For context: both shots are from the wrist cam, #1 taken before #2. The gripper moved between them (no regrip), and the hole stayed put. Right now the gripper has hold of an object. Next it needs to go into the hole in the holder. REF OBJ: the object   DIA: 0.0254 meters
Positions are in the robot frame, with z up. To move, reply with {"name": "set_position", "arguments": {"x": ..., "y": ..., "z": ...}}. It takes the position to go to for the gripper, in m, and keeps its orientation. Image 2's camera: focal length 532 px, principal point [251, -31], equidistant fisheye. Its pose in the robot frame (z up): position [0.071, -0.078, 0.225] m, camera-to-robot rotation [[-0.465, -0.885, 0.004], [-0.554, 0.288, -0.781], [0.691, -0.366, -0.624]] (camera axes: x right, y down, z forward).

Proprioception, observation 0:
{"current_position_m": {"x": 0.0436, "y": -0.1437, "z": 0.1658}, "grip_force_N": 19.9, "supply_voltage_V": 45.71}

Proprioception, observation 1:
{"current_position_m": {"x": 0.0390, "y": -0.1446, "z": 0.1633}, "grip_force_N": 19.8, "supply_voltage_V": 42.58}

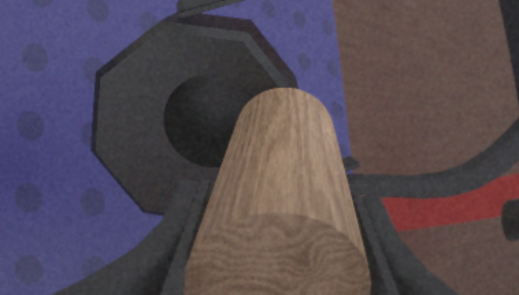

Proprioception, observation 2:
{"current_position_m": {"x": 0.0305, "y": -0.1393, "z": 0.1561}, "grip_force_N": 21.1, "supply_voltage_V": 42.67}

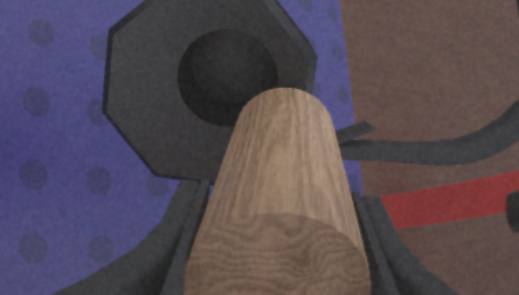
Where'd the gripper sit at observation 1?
{"x": 0.0390, "y": -0.1446, "z": 0.1633}
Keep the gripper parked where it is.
{"name": "set_position", "arguments": {"x": 0.0305, "y": -0.1393, "z": 0.1561}}
